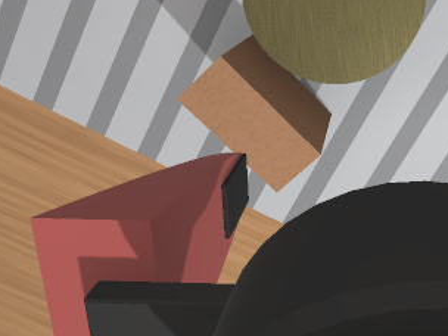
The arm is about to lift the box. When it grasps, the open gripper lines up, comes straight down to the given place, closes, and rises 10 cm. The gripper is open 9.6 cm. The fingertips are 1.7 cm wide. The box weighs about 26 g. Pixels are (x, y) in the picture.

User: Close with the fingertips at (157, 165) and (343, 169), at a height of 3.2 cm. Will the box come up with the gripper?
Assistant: No.
